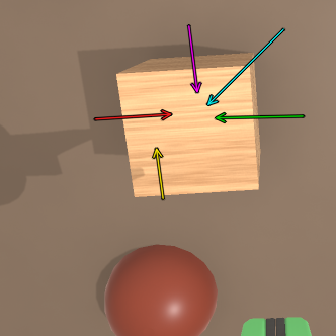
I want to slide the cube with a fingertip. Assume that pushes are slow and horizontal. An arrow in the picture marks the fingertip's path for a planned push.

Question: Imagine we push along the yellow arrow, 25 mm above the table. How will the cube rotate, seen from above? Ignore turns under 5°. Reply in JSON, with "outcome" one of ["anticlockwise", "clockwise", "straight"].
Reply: {"outcome": "clockwise"}
